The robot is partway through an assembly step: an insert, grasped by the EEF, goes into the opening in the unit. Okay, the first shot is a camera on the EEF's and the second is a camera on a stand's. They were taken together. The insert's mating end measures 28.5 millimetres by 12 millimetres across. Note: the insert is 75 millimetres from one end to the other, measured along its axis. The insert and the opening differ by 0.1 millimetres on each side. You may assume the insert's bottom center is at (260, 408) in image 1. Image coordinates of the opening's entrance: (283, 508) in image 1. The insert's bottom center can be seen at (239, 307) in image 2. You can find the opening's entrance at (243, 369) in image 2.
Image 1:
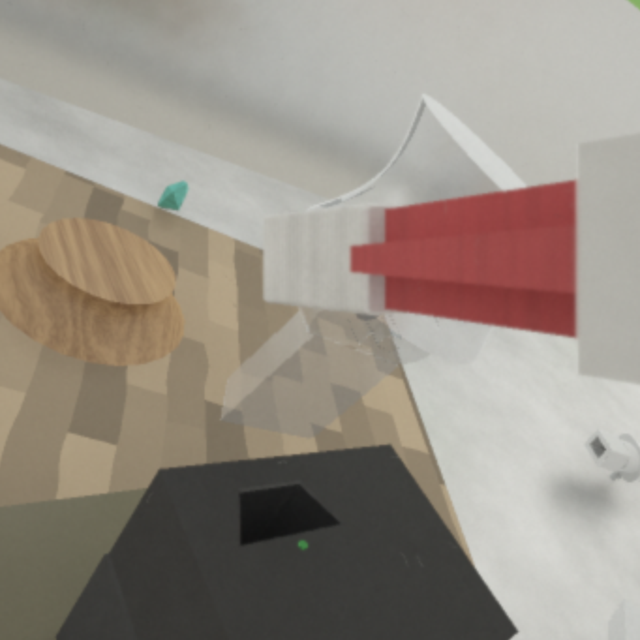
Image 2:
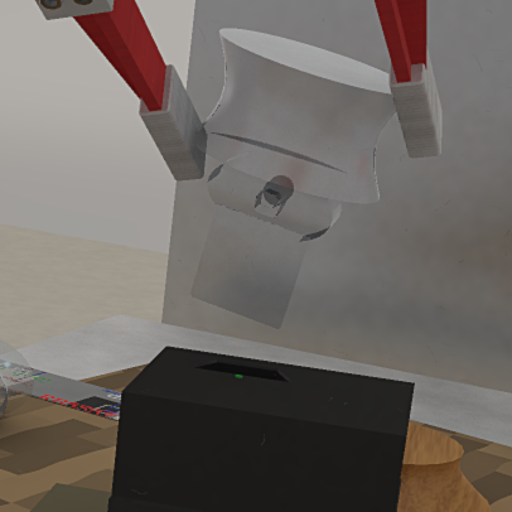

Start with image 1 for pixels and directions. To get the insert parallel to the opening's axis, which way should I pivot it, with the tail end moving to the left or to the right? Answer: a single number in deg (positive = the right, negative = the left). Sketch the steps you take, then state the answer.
Bottom at (260, 408)
50 mm back along its center line: (419, 267)
If it were straight, that would be at (373, 234)
The difference has a component of 56.4 px to the right
At about 4.94 px/mm, that's 56.4 / 4.94 = 11.4 mm
Its tail end leans asin(11.4 / 50) = 13° that way, so its bottom points to the left
=> -13
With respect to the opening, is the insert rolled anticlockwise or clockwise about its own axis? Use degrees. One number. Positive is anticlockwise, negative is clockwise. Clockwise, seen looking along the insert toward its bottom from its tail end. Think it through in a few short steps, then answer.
Across its bottom, its midline runs from (253, 388) to (267, 430)
Matched to the opening, that would run from (251, 388) to (268, 430)
So it's rolled about 5° clockwise
=> -5
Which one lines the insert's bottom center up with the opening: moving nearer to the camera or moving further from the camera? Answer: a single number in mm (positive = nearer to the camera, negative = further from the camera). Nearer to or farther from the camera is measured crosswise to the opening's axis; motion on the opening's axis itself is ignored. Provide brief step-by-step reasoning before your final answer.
Image 1: bottom at (260, 408), opening at (283, 508)
Image 2: bottom at (239, 307), opening at (243, 369)
Let g be the gap along the axis, d the offset away from image 1's camera, and s the offset to the right in image 1
s ≈ -17.0 mm
In image 1 it looks 13.8 mm out along the axis: 0.75 g + 0.66 d + 0.05 s = 13.8
In image 2 it looks -3.4 mm across the axis (right is positive): 0.87 d + 0.5 s = -3.4
Solving: g = 14.4 mm, d = 5.9 mm
=> +5.9
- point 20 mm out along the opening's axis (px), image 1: (326, 448)
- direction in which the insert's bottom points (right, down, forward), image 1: [-0.70, 0.65, 0.31]
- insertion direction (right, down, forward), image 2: [-0.10, 0.96, 0.26]
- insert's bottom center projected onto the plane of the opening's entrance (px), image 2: (234, 353)
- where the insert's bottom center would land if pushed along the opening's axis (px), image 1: (233, 450)
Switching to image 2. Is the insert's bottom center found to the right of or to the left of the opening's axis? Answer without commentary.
left
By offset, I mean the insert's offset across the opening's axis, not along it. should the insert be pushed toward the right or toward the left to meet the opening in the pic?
toward the right
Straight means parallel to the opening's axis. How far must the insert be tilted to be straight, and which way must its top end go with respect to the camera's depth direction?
10 degrees, top end away from the camera
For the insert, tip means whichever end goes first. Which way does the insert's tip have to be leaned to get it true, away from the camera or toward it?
Toward
